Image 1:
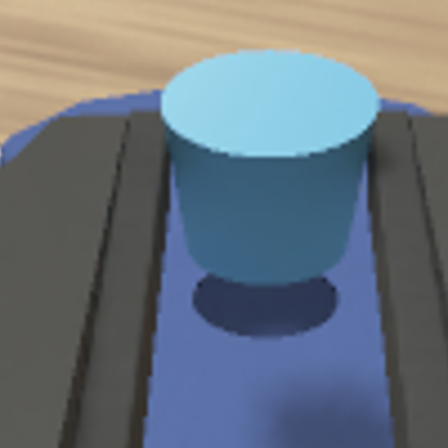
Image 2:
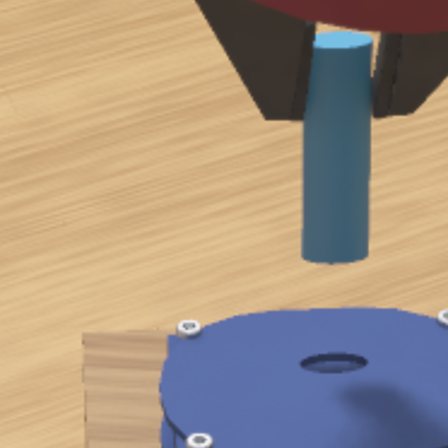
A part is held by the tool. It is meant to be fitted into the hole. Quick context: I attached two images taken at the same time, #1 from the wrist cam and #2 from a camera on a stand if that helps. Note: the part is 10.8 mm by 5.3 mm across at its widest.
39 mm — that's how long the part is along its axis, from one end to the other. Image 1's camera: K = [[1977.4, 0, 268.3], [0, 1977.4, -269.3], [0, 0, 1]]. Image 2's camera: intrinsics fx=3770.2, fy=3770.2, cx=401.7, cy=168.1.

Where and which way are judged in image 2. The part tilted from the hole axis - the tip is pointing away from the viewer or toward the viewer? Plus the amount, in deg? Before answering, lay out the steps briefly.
If it were straight, the part would be seen about 57° from end-on
It's seen about 58° from end-on
Its upper end leans 58 - 57 = 1° away from the viewer, so its tip points toward the viewer
Answer: Toward, 1 degree
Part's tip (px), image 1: (266, 244)
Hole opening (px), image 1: (265, 298)
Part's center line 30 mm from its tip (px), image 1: (268, 144)
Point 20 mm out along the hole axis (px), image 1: (265, 258)
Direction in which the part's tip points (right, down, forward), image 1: [0.00, 0.41, 0.91]
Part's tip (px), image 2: (335, 255)
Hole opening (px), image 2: (333, 363)
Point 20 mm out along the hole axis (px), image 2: (334, 259)
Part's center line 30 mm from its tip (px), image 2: (337, 90)
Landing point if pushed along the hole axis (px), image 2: (334, 359)
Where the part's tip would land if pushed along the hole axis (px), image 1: (267, 286)
